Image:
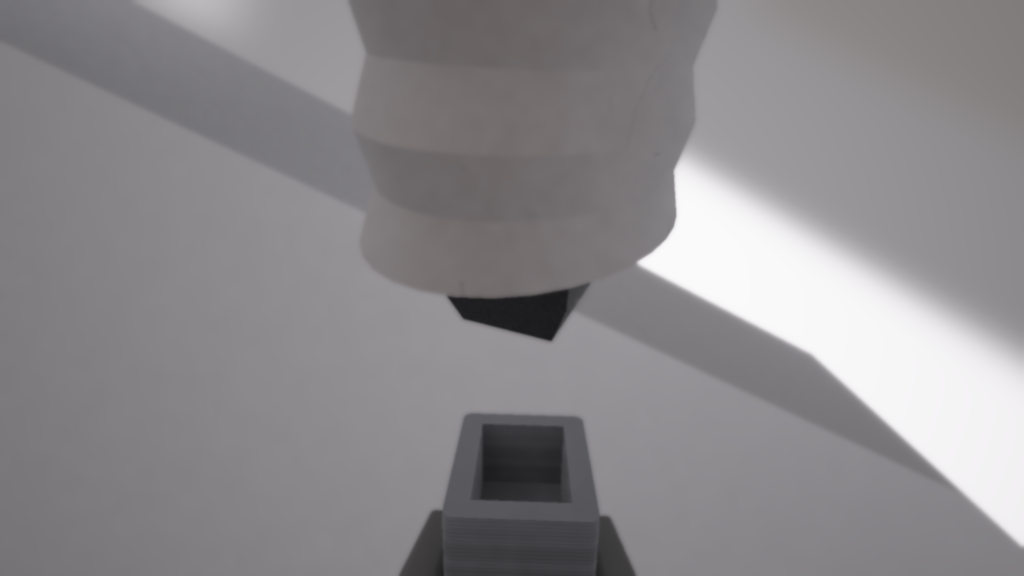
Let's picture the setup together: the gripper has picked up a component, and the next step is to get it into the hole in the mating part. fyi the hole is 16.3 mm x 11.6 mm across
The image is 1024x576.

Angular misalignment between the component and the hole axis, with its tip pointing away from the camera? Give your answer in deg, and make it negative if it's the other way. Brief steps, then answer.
If it were straight, the component would be seen about 72° from end-on
It's seen about 63° from end-on
Its tail end leans 72 - 63 = 9° towards the camera, so its tip points away from the camera
Answer: 9
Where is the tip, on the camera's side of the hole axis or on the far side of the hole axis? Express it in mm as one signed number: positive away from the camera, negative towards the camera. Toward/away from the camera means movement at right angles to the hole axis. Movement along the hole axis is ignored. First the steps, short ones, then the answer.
Tip at (530, 302), hole at (522, 458)
Gap along the axis ≈ 24.9 mm
Pushed straight in, it lands at (523, 522)
Its miss has a component of 62.6 px towards the camera
Scale that way ≈ 5.47 px/mm
Offset = 62.6 / 5.47 = 11.4 mm
Answer: -11.4
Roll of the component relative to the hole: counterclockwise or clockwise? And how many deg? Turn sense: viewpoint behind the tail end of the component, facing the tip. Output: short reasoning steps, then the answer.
Across its tip, its midline runs from (490, 293) to (571, 312)
Matched to the hole, that would run from (486, 299) to (573, 305)
So it's rolled about 20° clockwise
Answer: clockwise, 20 deg
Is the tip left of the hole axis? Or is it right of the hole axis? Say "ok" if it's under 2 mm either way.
ok
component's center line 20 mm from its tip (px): (547, 75)
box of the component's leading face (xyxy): [463, 271, 588, 341]
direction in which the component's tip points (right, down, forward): [-0.06, 0.90, 0.43]
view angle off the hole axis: 56 deg
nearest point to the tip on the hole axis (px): (527, 271)
